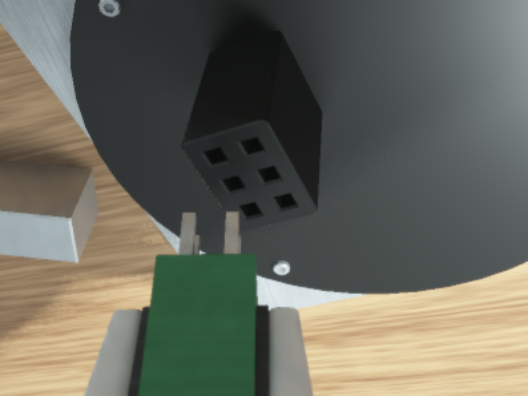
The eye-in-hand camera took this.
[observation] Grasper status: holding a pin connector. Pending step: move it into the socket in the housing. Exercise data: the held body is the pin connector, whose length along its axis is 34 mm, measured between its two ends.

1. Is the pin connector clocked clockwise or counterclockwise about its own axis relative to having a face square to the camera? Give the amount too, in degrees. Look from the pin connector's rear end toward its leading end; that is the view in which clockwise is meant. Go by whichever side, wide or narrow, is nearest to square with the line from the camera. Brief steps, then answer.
Across its leading end, its midline runs from (187, 238) to (240, 237)
Square to the camera, that would run from (187, 236) to (240, 238)
So it's rolled about 6° counterclockwise
Final answer: 6° counterclockwise

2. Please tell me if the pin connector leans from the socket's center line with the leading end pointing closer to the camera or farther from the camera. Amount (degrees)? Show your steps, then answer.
If it were straight, the pin connector would be seen about 50° from end-on
It's seen about 60° from end-on
Its rear end leans 60 - 50 = 10° farther from the camera, so its leading end points closer to the camera
Final answer: 10° closer

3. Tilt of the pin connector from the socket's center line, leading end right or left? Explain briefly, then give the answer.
Leading end at (214, 237)
20 mm back along its center line: (208, 339)
If it were straight, that would be at (195, 328)
The difference has a component of 14.5 px right
At about 5.8 px/mm, that's 14.5 / 5.8 = 2.5 mm
Its rear end leans asin(2.5 / 20) = 7° that way, so its leading end points left
Final answer: Left

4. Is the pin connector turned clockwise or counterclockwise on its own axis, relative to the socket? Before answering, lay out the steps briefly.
Across its leading end, its midline runs from (187, 238) to (240, 237)
Matched to the socket, that would run from (190, 243) to (238, 231)
So it's rolled about 25° clockwise
Final answer: Clockwise

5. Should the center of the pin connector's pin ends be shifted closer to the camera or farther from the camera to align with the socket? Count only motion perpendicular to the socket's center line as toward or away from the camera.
Closer

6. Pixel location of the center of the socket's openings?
(250, 180)

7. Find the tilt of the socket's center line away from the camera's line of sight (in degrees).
45

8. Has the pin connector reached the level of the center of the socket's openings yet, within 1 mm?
No

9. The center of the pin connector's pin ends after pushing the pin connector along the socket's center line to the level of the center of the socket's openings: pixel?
(222, 199)
